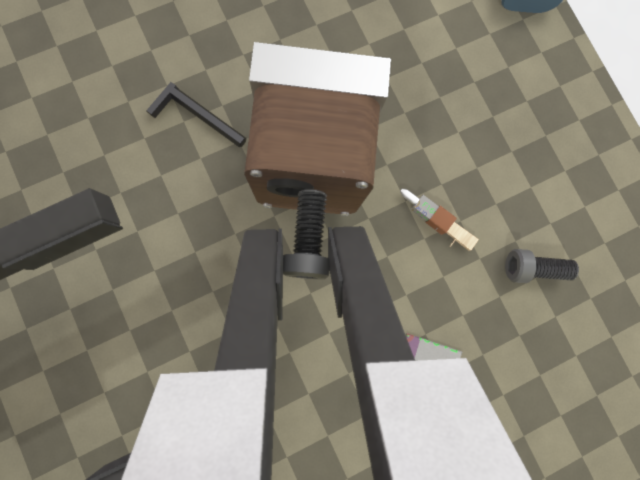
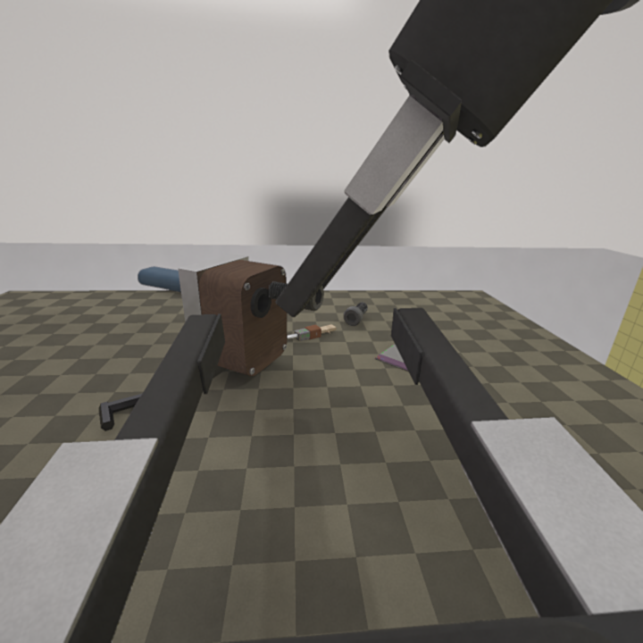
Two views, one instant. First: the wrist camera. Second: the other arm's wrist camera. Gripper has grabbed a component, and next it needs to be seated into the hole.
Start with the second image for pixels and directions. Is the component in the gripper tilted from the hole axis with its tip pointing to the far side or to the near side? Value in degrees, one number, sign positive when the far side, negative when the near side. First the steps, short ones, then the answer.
Tip at (272, 290)
30 mm back along its center line: (312, 296)
If it were straight, that would be at (312, 297)
The difference has a component of 0.0 px to the near side
At about 0.69 px/mm, that's 0.0 / 0.69 = 0.0 mm
Its tail end leans asin(0.0 / 30) = 0° that way
=> 0

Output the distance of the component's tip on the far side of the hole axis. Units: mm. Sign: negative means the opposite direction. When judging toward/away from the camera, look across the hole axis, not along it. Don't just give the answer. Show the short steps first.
The second image: tip at (272, 290), hole at (263, 303)
The first image: tip at (312, 193), hole at (289, 191)
Let g be the gap along the axis, d the offset away from the second image's camera, and s the offset downward in the second image
s ≈ -9.7 mm
In the second image it looks 4.5 mm out along the axis: 0.83 g + 0.55 d + 0.01 s = 4.5
In the first image it looks 9.2 mm across the axis (right is positive): 0.94 d - 0.34 s = 9.2
Solving: g = 1.4 mm, d = 6.3 mm
=> 6.3

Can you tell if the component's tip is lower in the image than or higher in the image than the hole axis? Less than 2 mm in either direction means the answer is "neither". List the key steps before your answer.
Tip at (272, 290), hole at (263, 303)
Gap along the axis ≈ 1.4 mm
Pushed straight in, it lands at (271, 289)
Its miss has a component of 14.6 px toward the top of the picture
Scale that way ≈ 1.51 px/mm
Offset = 14.6 / 1.51 = 9.7 mm
=> higher
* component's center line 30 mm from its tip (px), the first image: (306, 267)
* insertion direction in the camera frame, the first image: [0.10, -0.99, 0.13]
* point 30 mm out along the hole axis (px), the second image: (303, 311)
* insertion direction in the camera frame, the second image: [-0.89, -0.19, 0.40]
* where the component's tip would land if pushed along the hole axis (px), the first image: (313, 190)

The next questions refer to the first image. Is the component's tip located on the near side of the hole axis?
yes

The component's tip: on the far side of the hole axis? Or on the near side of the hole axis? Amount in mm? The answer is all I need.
near side, 6.7 mm

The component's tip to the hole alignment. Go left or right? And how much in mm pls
left, 9.4 mm

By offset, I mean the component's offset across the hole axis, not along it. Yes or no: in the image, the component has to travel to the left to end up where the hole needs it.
Yes
